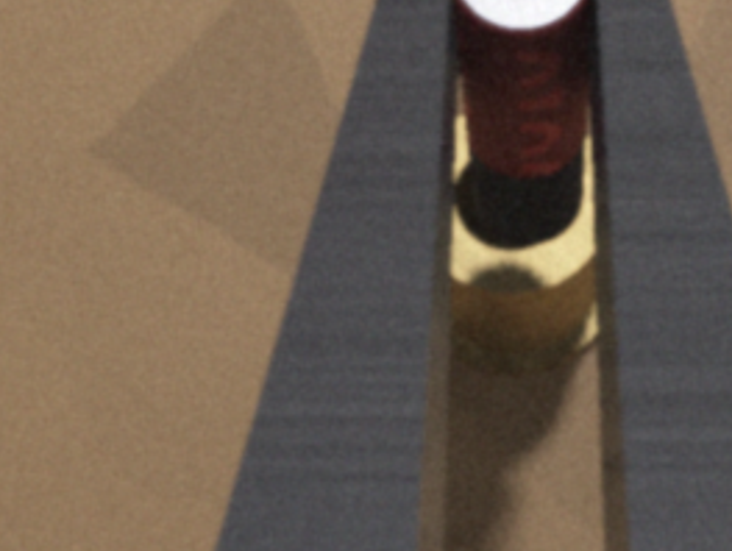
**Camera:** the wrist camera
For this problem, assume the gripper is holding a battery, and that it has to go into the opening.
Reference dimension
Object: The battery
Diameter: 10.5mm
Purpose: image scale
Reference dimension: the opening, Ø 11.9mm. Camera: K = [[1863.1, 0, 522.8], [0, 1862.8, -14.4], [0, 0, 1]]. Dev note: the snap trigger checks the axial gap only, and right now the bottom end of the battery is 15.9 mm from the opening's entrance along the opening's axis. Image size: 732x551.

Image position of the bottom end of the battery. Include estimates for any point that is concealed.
(528, 194)

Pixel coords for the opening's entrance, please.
(511, 195)

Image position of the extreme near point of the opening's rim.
(512, 251)

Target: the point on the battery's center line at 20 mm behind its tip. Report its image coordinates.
(525, 105)

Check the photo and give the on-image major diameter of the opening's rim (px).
115

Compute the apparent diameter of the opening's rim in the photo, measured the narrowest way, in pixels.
109

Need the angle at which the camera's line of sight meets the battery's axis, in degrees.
22

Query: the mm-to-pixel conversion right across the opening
9.7

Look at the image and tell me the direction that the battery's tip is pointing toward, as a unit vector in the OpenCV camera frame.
[0.01, 0.47, 0.88]

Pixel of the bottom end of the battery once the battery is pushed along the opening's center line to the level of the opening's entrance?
(528, 243)

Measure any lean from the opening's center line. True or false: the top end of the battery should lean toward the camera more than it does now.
True

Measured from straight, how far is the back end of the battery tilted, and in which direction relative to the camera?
4°, away from the camera

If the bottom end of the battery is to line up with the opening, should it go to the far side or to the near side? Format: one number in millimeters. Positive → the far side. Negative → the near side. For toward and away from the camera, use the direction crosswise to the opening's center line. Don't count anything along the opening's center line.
5.1

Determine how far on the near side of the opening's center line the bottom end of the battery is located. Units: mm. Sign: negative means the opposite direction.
5.1

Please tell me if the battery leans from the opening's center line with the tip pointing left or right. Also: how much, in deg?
1° right

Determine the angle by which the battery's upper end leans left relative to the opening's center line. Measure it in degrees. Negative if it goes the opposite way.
1

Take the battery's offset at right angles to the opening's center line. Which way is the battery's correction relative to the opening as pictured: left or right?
Left

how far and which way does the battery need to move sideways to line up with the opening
1.7 mm left
